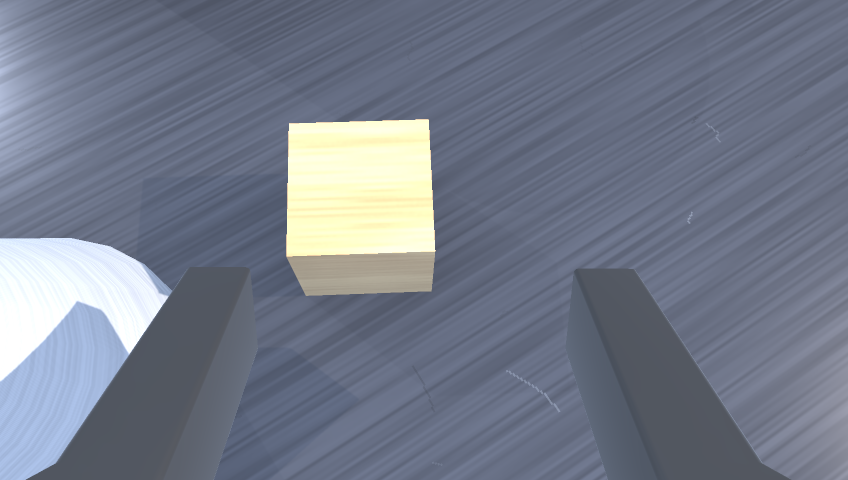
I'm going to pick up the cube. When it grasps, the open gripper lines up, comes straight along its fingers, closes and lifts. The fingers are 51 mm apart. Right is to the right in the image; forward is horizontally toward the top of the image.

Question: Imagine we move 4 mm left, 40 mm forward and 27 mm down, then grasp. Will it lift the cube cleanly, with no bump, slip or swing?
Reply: Yes

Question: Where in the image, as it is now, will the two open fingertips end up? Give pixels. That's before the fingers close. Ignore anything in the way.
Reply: (273, 157) and (512, 158)
